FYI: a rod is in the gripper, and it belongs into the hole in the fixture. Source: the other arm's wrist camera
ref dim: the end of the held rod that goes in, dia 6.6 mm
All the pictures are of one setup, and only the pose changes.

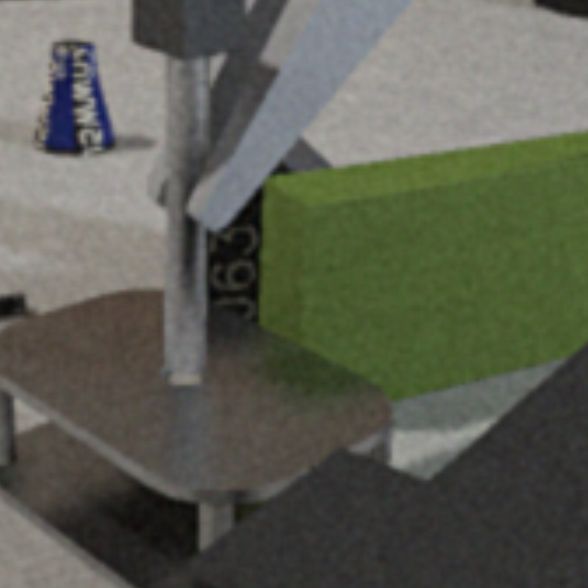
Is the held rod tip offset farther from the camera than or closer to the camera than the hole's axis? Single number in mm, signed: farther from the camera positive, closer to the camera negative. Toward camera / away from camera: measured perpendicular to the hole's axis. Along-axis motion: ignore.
0.0
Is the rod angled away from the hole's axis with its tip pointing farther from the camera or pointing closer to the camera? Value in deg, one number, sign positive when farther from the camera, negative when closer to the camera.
0
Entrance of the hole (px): [184, 373]

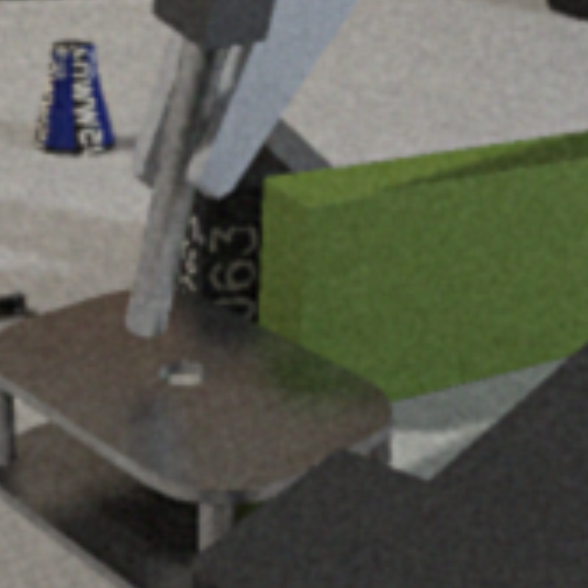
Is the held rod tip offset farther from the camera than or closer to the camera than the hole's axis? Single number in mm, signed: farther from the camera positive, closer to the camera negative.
3.0
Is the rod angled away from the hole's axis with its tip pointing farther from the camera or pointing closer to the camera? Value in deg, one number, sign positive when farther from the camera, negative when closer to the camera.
10
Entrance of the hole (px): [184, 373]

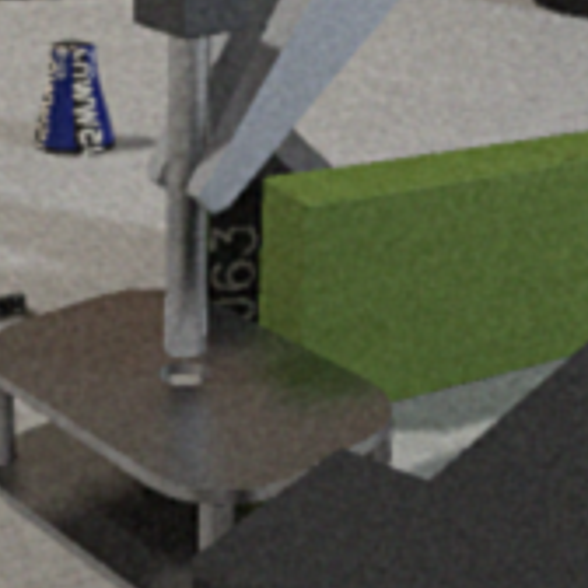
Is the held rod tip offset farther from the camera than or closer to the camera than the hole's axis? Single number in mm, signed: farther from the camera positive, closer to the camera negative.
0.1
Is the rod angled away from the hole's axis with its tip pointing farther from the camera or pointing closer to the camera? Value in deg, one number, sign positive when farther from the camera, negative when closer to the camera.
0
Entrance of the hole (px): [184, 373]

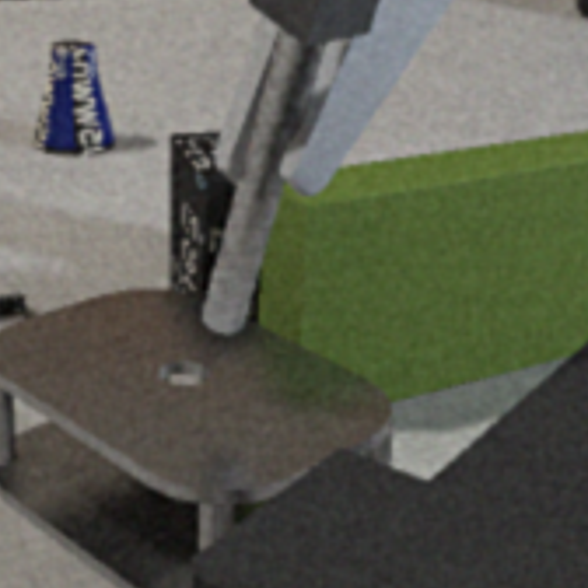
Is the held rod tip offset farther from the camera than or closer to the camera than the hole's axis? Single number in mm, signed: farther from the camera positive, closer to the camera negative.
-6.3
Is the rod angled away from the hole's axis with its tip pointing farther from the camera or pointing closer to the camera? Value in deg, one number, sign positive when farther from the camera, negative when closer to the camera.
14
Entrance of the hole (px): [184, 373]

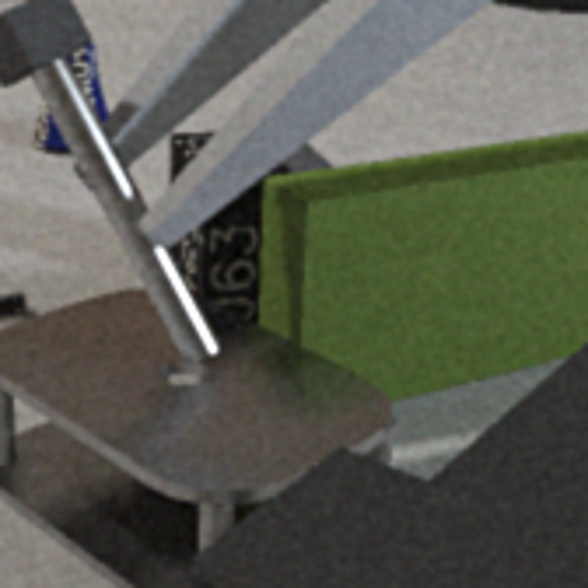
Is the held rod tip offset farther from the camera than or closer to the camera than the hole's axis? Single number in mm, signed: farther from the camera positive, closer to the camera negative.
3.2
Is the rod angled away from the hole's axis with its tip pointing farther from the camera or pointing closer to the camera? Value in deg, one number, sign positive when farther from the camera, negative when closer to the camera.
-15
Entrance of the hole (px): [184, 373]

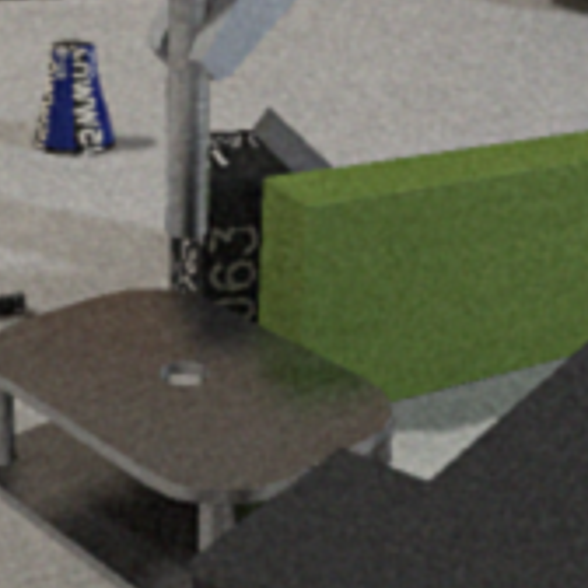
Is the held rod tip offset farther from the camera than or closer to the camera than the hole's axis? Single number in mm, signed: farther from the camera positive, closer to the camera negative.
0.3
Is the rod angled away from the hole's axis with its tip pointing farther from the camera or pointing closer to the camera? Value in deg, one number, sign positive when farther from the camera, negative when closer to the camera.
0
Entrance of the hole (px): [184, 373]
